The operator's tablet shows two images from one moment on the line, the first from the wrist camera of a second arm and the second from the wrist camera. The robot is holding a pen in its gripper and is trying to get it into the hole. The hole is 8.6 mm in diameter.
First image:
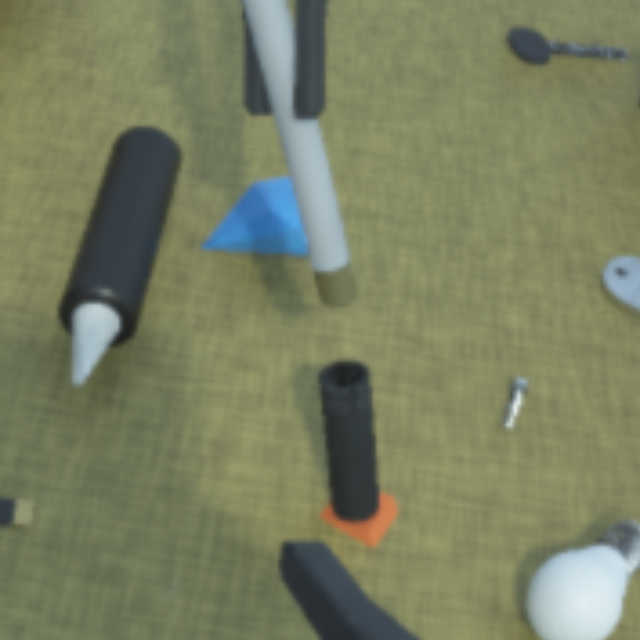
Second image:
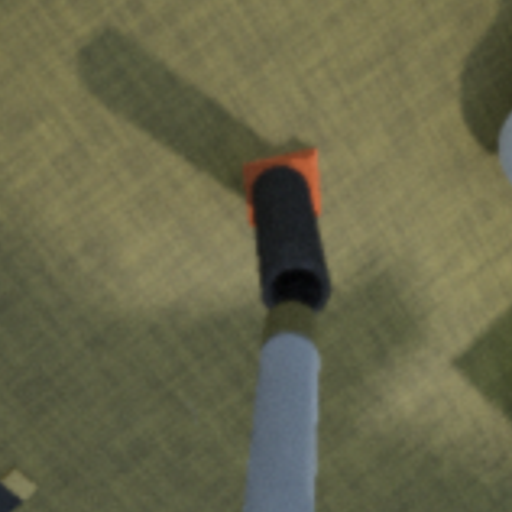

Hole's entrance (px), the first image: (344, 374)
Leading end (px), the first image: (339, 300)
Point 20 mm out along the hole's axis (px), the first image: (336, 297)
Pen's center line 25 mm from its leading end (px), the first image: (315, 196)
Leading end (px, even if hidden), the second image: (291, 322)
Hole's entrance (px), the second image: (296, 291)
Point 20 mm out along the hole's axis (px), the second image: (306, 357)
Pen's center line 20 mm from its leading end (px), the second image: (286, 402)
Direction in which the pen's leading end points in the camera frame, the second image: [0.05, -0.51, 0.86]
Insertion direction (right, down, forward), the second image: [-0.06, -0.50, 0.87]
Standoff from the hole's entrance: 16.3 mm
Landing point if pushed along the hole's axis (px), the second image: (284, 270)
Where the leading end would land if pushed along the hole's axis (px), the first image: (345, 362)

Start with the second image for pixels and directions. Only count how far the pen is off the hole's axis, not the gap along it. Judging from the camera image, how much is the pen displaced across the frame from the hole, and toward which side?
1.4 mm toward the left

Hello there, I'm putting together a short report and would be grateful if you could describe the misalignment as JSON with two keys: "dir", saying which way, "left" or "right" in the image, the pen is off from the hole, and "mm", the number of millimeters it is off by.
{"dir": "left", "mm": 1.4}

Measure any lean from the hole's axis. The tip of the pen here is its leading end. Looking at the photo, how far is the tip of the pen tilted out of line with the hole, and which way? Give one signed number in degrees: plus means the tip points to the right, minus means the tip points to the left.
6.3°

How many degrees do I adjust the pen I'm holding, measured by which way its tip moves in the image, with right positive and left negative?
-6.3°

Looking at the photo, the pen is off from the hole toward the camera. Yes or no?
Yes

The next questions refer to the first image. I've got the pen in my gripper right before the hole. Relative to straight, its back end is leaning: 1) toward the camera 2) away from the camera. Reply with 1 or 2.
2

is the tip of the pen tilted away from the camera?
no
